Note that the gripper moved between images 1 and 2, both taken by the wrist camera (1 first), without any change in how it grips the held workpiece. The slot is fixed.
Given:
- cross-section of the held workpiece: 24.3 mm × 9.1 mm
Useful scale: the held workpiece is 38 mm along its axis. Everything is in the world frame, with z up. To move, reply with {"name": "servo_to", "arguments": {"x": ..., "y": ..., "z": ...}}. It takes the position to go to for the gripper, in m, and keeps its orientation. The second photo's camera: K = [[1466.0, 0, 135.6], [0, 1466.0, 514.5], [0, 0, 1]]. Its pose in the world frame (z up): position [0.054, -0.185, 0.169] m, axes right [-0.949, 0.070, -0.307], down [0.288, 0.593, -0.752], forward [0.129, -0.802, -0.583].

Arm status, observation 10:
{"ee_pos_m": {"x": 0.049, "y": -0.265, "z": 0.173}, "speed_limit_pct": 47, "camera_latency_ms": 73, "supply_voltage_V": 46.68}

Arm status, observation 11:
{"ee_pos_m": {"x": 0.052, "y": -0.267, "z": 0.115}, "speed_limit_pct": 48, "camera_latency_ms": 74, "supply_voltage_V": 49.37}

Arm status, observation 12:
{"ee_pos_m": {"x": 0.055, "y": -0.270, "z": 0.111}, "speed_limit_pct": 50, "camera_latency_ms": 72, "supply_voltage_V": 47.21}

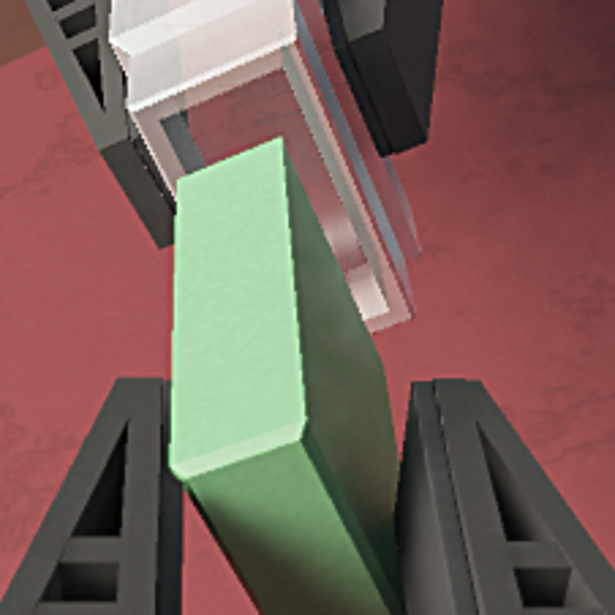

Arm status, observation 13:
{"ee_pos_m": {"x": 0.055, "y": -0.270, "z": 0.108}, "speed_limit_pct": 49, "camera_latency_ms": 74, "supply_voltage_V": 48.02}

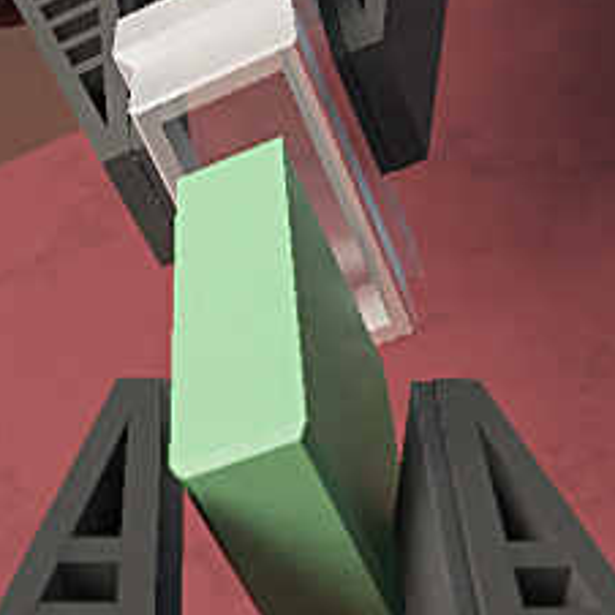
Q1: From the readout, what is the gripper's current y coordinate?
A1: -0.270 m
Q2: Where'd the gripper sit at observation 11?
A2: {"x": 0.052, "y": -0.267, "z": 0.115}
